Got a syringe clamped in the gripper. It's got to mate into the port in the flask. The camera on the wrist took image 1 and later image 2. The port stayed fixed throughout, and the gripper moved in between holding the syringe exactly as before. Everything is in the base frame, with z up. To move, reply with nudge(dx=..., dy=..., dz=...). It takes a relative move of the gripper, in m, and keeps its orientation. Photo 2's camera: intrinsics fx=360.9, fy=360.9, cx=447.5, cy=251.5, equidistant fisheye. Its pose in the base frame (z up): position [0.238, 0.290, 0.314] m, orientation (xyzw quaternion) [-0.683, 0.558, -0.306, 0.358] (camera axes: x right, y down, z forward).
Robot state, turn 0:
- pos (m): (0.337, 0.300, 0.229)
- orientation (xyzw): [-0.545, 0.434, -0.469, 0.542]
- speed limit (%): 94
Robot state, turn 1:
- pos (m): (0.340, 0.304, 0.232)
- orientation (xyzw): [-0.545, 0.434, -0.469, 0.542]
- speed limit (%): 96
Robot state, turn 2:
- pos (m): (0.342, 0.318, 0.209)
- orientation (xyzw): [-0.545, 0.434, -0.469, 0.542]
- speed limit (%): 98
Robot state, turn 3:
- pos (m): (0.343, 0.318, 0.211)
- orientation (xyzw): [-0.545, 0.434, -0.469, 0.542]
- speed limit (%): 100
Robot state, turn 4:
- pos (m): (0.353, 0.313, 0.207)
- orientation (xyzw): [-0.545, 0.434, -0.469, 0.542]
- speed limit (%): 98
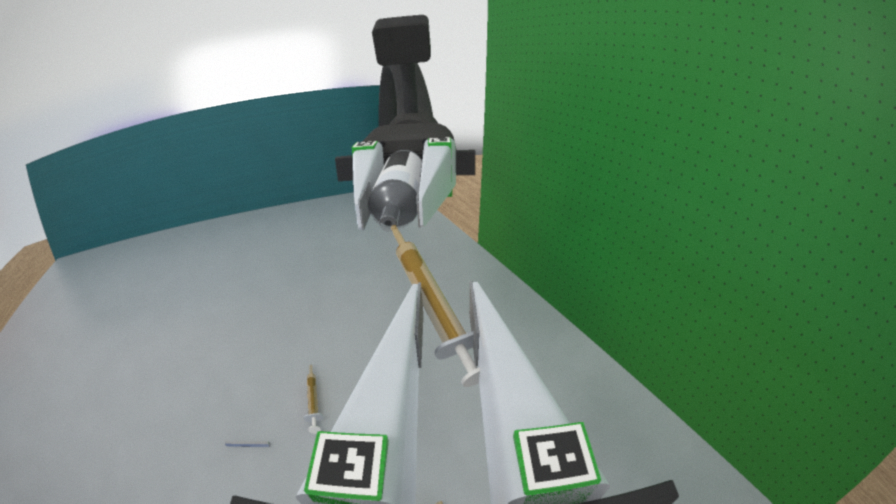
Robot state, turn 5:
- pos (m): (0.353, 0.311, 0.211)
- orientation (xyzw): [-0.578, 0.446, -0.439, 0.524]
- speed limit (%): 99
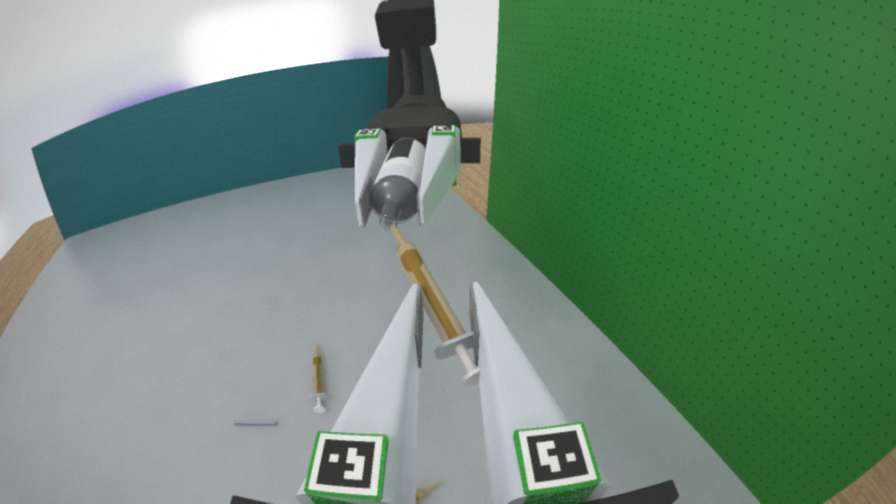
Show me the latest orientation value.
[-0.578, 0.446, -0.439, 0.524]
